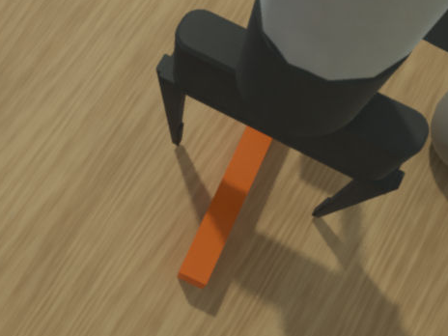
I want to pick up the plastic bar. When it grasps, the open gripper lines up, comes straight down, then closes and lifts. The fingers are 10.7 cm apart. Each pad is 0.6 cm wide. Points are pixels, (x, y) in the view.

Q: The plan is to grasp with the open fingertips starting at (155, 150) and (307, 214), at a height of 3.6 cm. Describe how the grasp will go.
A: The fingers miss it, and close on air.
